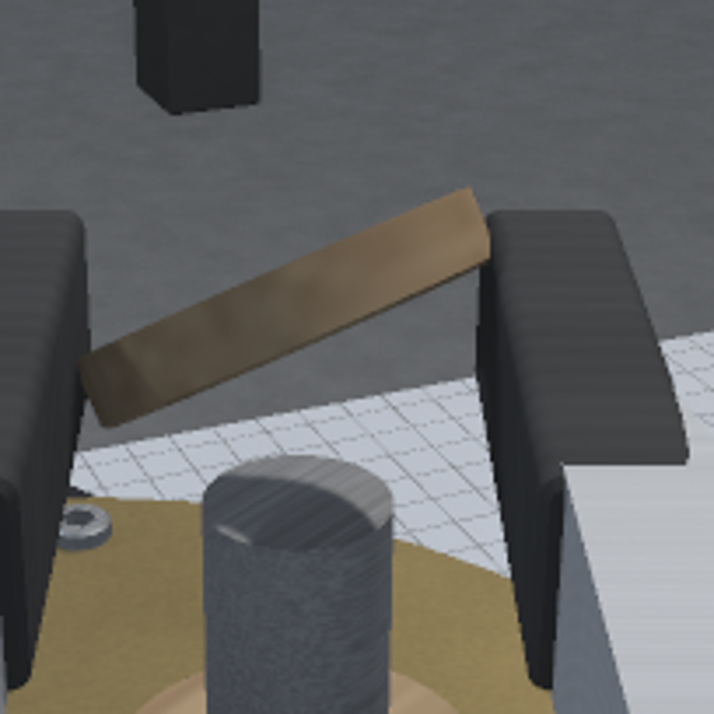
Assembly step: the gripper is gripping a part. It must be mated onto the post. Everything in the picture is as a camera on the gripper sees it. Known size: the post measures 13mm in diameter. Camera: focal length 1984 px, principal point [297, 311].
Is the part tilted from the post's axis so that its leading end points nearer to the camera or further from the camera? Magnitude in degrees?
nearer, 24°
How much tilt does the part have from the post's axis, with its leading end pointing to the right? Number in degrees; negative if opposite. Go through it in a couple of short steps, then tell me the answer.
Leading end at [301, 343]
10 mm back along its center line: [236, 194]
If it were straight, that would be at [301, 191]
The difference has a component of 66.5 px to the left
At about 16.5 px/mm, that's 66.5 / 16.5 = 4.0 mm
Its rear end leans asin(4.0 / 10) = 24° that way, so its leading end points to the right
=> +24
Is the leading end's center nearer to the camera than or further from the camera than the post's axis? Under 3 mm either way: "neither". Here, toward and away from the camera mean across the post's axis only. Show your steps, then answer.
Leading end at [301, 343], post at [297, 500]
Gap along the axis ≈ 14.4 mm
Pushed straight on, it lands at [301, 545]
Its miss has a component of 44.8 px nearer to the camera
Scale that way ≈ 7.68 px/mm
Offset = 44.8 / 7.68 = 5.8 mm
=> nearer
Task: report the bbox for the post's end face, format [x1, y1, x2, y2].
[201, 455, 393, 550]
